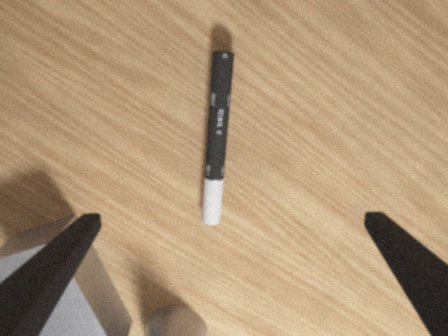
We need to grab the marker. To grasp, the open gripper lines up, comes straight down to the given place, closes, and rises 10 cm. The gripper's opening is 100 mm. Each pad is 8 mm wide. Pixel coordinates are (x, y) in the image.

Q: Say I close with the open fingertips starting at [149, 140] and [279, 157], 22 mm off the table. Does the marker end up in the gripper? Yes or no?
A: No
